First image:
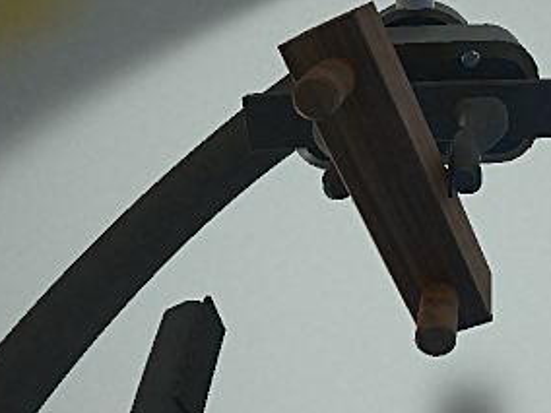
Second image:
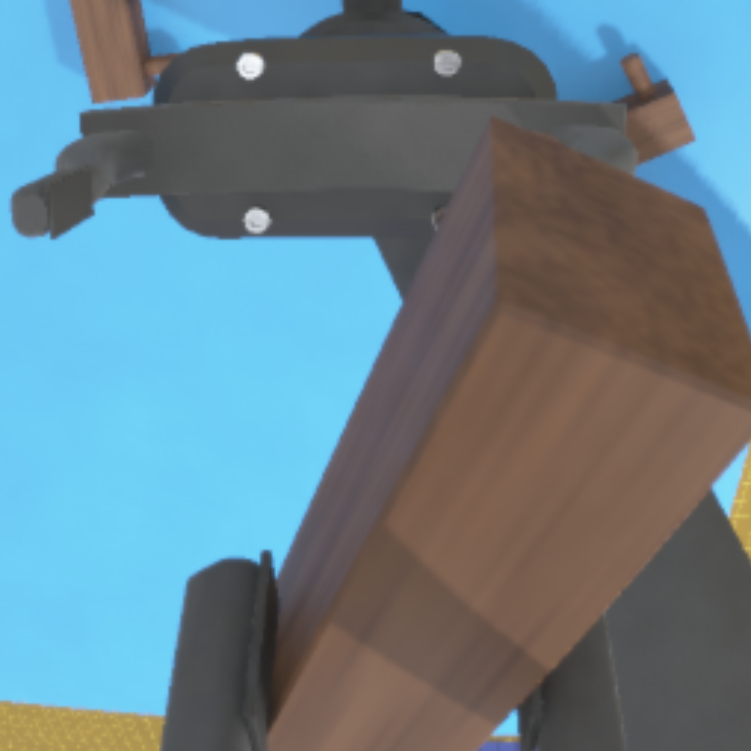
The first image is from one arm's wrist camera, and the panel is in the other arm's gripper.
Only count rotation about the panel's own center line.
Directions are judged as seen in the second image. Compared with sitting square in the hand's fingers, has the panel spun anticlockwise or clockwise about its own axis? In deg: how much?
20 deg clockwise
